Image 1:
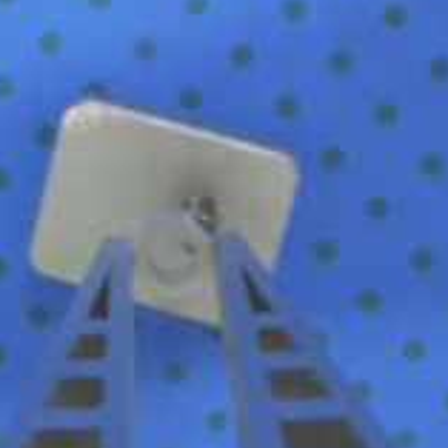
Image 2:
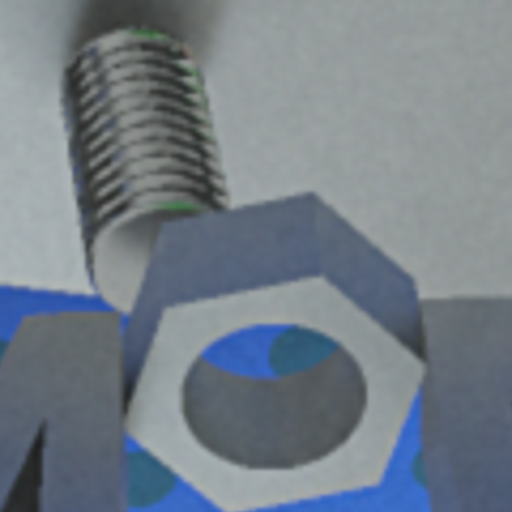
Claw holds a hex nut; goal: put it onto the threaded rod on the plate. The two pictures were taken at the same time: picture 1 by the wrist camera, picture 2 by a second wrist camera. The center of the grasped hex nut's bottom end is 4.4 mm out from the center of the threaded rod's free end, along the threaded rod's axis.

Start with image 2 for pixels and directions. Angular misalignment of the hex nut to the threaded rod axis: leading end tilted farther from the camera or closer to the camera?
Farther
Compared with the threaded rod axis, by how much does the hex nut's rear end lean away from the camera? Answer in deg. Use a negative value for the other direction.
-5
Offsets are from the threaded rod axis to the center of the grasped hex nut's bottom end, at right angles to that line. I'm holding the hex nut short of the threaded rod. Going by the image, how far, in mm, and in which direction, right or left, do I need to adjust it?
4.6 mm, left
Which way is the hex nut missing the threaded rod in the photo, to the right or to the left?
It's missing it to the right.
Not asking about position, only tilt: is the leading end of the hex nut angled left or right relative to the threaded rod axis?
Right
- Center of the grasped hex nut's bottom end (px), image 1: (172, 246)
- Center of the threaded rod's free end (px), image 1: (198, 236)
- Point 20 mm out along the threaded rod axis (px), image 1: (193, 275)
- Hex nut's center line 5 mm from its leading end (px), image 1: (173, 258)
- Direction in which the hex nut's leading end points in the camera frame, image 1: [-0.01, -0.20, 0.98]
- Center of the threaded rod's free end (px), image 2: (164, 264)
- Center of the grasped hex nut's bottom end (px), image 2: (267, 306)
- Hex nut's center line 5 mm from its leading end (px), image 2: (272, 372)
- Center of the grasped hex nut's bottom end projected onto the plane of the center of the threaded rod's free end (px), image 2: (253, 246)
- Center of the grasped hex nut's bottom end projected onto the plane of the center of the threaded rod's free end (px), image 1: (173, 238)
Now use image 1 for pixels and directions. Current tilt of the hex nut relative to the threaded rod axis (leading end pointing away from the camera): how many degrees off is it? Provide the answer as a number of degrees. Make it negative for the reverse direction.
-3
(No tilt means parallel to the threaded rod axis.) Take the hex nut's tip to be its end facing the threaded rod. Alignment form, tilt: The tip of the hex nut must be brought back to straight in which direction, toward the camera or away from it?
The tip must be brought back 3° away from the camera.
